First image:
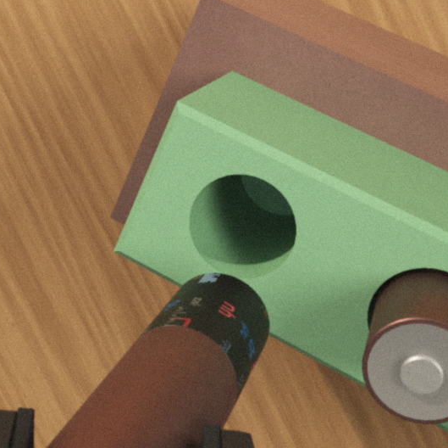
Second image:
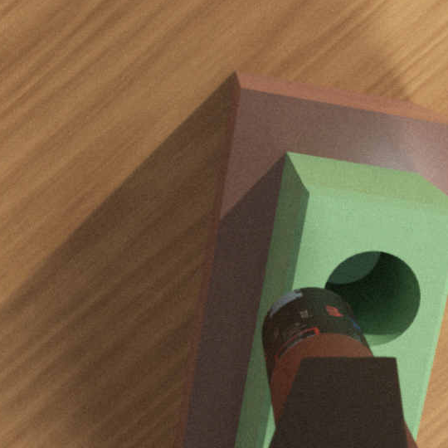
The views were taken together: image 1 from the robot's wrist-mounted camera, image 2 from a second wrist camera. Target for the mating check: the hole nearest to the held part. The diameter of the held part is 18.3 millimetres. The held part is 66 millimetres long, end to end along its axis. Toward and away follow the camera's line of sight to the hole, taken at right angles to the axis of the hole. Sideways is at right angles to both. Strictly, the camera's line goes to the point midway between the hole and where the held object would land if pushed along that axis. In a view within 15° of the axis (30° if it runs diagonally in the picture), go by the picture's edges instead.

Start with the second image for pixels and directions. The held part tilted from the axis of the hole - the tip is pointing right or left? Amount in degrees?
0°

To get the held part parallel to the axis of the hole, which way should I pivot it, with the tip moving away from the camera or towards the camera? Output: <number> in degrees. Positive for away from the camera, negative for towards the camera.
0

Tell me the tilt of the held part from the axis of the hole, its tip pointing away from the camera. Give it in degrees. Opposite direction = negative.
0
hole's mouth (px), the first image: (241, 227)
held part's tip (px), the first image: (219, 319)
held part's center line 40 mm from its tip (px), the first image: (149, 425)
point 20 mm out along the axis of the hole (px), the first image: (214, 261)
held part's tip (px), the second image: (309, 332)
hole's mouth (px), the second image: (371, 299)
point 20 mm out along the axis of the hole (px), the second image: (390, 333)
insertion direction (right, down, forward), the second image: [-0.13, -0.21, 0.97]
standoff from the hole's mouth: 1.2 cm
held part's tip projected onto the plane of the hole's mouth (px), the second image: (303, 312)
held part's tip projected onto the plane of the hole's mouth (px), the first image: (234, 296)
